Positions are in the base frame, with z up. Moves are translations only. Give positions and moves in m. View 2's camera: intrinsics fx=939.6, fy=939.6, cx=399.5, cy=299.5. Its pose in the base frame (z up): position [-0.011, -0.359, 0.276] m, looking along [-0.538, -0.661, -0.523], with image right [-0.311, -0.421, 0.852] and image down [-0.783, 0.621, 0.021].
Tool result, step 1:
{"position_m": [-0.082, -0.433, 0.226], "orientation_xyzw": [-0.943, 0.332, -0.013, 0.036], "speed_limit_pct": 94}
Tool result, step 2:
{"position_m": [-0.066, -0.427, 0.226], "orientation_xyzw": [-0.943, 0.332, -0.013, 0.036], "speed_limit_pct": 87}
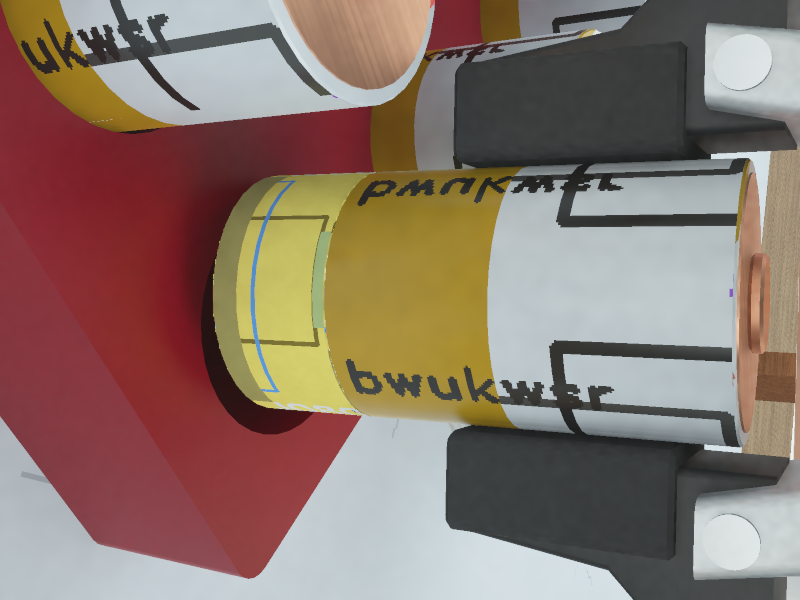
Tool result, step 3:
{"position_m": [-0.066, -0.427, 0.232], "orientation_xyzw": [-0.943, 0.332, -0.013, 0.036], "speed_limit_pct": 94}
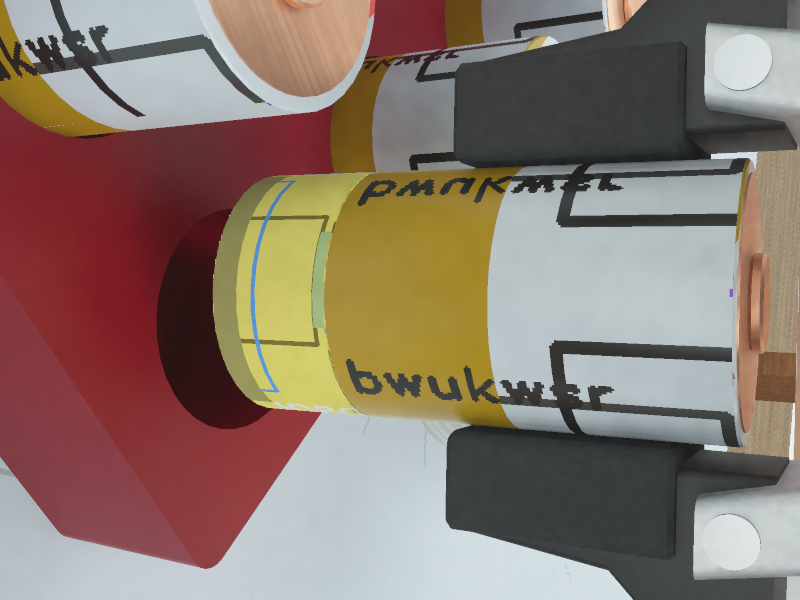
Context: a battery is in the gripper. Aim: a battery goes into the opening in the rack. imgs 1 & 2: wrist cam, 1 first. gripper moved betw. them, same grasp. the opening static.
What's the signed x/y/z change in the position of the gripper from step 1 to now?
[0.016, 0.006, 0.006]
